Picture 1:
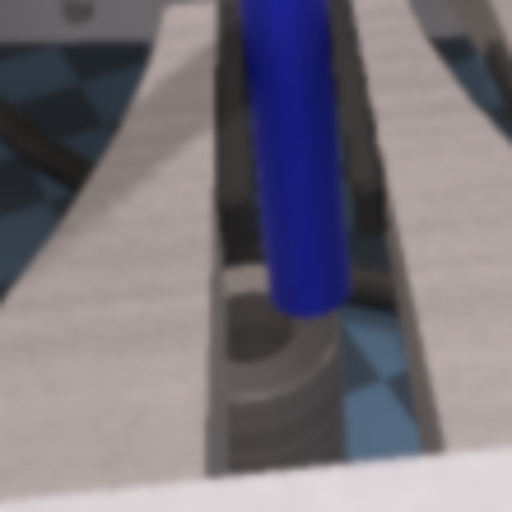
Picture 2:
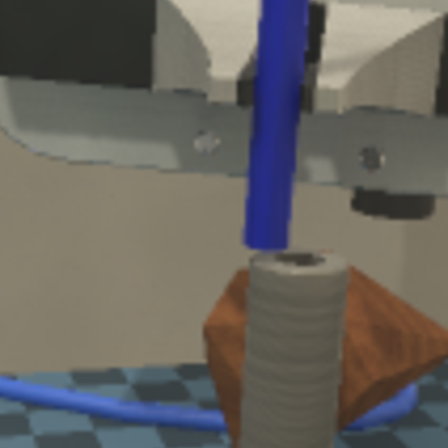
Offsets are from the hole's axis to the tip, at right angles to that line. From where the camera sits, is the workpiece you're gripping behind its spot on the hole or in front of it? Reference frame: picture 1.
Behind
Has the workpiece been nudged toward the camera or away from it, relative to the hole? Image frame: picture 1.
Away from it
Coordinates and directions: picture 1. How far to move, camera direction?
1 mm toward the camera.
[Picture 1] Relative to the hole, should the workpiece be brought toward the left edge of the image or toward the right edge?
It should be brought toward the left edge.
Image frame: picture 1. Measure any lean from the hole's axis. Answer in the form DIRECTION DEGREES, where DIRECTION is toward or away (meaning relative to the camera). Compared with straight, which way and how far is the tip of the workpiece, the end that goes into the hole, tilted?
toward 2
